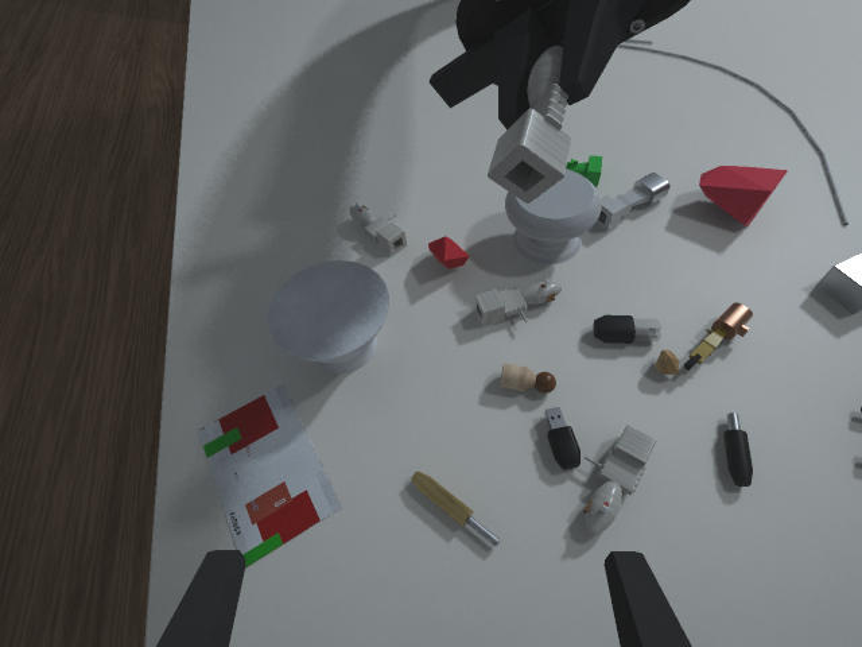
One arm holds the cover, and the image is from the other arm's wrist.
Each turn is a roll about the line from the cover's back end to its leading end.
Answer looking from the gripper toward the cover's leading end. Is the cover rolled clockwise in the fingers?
Yes

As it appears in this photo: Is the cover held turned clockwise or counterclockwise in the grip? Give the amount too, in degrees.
Counterclockwise, 18.1°

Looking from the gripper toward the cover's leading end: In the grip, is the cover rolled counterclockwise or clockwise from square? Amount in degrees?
Clockwise, 18.1°

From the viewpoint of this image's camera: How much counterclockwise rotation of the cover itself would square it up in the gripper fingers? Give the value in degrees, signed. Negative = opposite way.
-18.1
